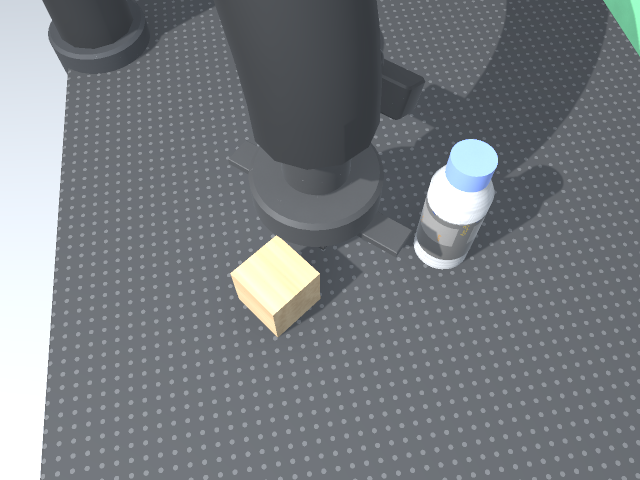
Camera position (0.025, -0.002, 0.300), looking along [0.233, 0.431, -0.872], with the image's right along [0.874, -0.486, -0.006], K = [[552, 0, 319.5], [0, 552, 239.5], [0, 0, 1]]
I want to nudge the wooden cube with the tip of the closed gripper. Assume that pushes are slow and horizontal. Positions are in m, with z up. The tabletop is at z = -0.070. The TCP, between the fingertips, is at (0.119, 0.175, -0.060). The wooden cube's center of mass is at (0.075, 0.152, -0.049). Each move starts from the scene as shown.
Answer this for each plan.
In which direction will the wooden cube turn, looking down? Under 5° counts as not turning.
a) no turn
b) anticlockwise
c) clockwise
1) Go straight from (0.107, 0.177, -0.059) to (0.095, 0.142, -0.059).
c
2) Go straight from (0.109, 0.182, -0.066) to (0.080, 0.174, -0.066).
b
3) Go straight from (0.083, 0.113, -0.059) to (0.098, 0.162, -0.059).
b
